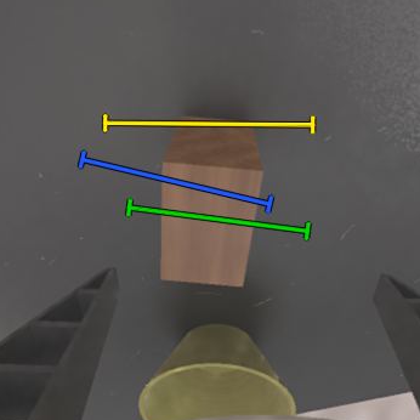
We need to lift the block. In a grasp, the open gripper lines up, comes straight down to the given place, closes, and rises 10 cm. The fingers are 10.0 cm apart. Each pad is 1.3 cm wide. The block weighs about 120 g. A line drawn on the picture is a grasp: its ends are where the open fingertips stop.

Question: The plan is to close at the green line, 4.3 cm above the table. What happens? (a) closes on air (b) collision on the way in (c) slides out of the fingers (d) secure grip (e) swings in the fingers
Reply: d
